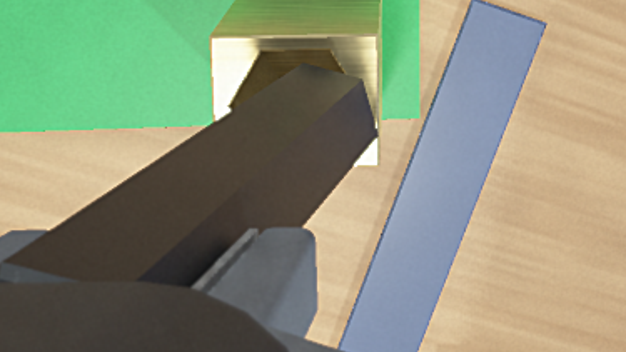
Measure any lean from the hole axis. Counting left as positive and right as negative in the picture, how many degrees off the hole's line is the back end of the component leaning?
12°
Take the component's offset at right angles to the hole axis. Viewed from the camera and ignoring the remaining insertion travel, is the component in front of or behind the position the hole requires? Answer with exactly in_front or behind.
behind
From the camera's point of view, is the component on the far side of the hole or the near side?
The far side
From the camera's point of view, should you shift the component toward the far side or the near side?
The near side
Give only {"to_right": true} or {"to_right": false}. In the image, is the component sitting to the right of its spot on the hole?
{"to_right": true}
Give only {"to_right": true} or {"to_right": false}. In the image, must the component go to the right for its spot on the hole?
{"to_right": false}
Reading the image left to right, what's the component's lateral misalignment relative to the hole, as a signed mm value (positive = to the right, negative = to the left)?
+5 mm
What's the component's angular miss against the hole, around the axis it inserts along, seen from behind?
15 degrees clockwise
